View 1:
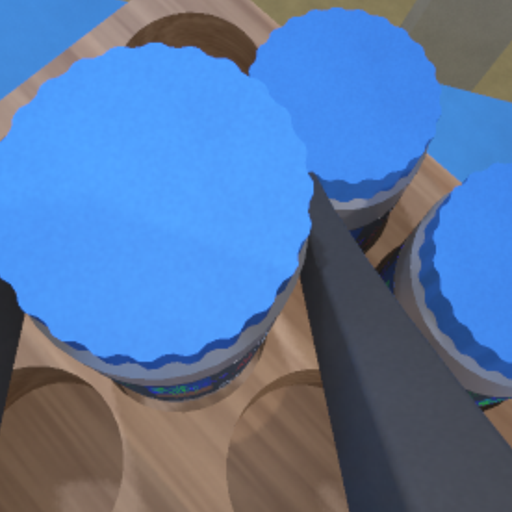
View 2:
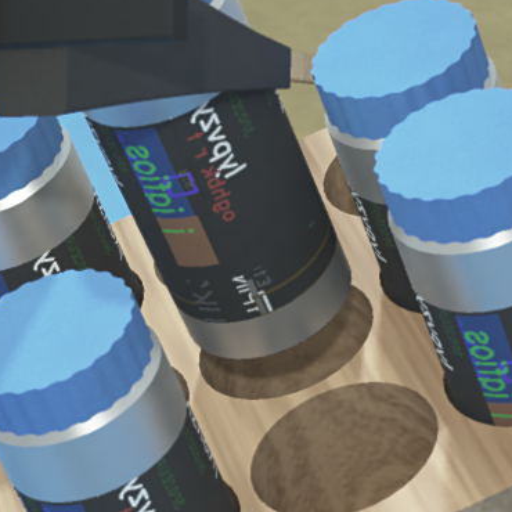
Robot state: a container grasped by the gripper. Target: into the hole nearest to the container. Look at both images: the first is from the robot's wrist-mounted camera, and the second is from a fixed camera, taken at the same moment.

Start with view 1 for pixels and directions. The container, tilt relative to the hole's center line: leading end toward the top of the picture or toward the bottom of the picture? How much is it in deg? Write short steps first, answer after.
Leading end at (179, 309)
50 mm back along its center line: (170, 270)
If it were straight, that would be at (168, 259)
The difference has a component of 11.7 px toward the bottom of the picture
At about 5.34 px/mm, that's 11.7 / 5.34 = 2.2 mm
Its tail end leans asin(2.2 / 50) = 3° that way, so its leading end points toward the top of the picture
Answer: 3° up
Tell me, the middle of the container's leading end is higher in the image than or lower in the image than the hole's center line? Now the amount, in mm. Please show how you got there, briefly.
Leading end at (179, 309), hole at (180, 317)
Gap along the axis ≈ 10.9 mm
Pushed straight in, it lands at (180, 317)
Its miss has a component of 0.1 px toward the top of the picture
Scale that way ≈ 3.99 px/mm
Offset = 0.1 / 3.99 = 0.0 mm
Answer: 0.0 mm
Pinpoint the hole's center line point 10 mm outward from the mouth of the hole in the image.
(179, 309)
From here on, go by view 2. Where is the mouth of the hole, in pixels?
(285, 337)
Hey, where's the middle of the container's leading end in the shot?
(271, 303)
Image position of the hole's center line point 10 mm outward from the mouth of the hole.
(272, 306)
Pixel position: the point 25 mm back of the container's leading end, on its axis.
(237, 227)
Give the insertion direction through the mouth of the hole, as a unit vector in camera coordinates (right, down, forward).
[0.29, 0.78, 0.56]
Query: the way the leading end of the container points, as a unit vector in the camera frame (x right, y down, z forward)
[0.30, 0.75, 0.59]
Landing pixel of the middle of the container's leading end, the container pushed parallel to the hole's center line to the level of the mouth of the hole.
(285, 337)
